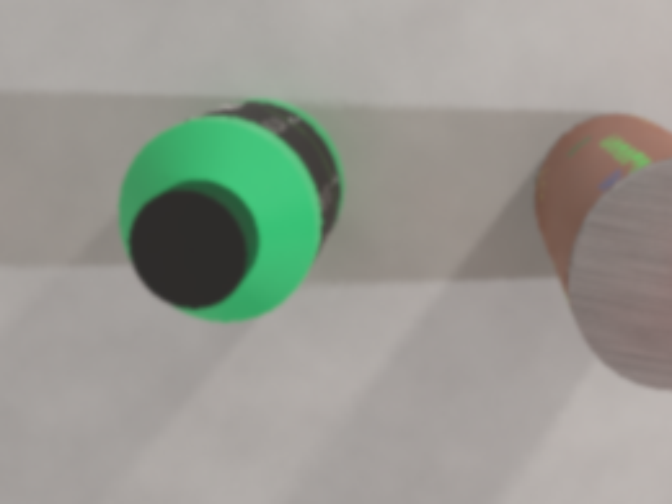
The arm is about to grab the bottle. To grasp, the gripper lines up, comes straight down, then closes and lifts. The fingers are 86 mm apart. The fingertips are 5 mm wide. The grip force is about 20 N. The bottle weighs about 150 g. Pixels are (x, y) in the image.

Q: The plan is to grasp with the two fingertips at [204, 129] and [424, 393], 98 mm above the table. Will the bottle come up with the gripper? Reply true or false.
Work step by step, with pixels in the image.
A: Way in: clear.
The fingers overlap it by 25 mm from their tips.
They only catch its edge, so the first finger pushes it aside.
Answer: false
